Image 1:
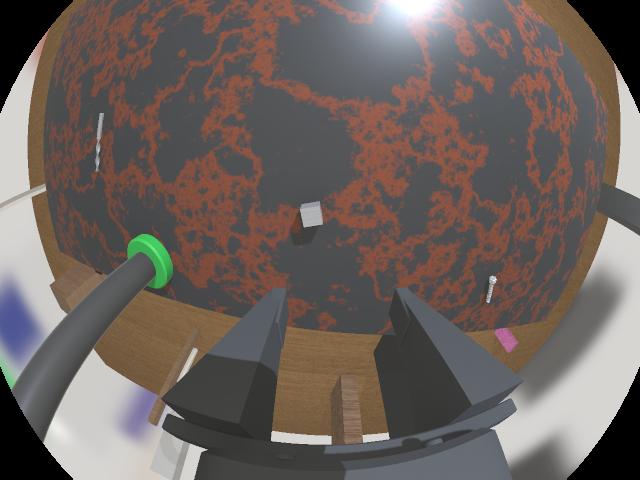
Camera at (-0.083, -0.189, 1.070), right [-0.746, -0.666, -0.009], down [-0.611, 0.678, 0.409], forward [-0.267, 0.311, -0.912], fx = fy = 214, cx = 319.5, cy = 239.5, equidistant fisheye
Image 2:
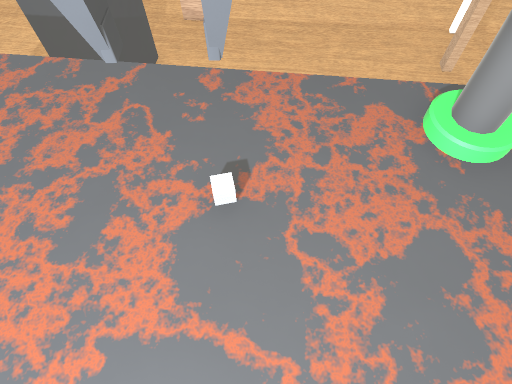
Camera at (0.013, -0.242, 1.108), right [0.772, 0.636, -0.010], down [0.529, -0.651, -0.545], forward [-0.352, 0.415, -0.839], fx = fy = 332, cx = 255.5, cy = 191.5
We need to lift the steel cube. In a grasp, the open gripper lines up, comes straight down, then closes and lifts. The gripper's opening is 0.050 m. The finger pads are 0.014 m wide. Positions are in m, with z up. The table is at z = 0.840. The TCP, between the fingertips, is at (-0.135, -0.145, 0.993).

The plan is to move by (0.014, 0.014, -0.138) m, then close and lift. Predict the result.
It's held firmly, and lifts cleanly.

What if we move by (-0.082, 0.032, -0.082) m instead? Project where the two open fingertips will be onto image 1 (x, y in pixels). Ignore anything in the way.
(345, 308) and (393, 306)

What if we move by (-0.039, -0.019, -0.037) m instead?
(361, 279) and (429, 277)

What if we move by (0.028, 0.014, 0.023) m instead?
(206, 316) and (332, 326)

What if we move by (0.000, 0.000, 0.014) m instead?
(283, 322) and (399, 321)

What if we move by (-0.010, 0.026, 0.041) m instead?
(260, 402) and (377, 404)

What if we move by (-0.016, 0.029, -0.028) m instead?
(285, 311) and (360, 312)

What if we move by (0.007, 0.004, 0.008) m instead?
(268, 308) and (380, 310)
